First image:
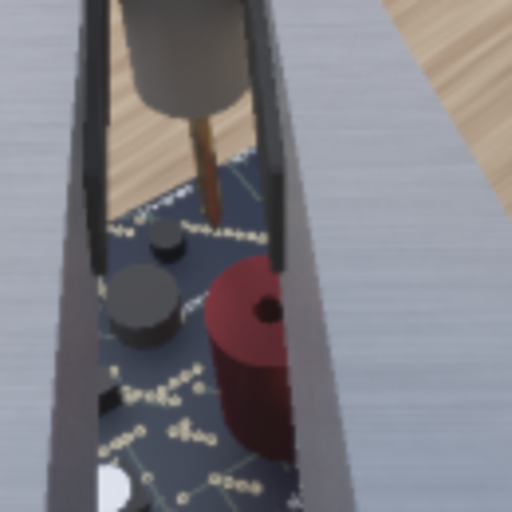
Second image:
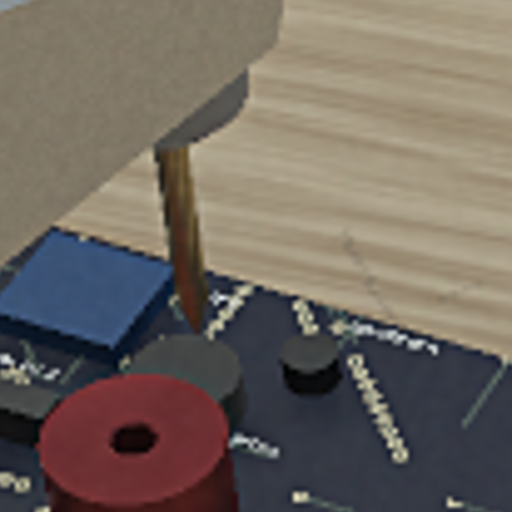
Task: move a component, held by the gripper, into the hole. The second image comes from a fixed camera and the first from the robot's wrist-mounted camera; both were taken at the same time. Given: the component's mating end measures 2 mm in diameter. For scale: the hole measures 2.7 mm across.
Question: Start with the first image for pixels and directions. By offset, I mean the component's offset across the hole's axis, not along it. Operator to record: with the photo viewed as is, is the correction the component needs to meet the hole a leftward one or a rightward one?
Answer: Rightward

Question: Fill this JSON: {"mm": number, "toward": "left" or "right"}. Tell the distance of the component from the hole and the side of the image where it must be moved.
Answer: {"mm": 4, "toward": "right"}

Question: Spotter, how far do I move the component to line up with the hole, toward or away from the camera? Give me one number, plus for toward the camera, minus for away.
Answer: +8 mm
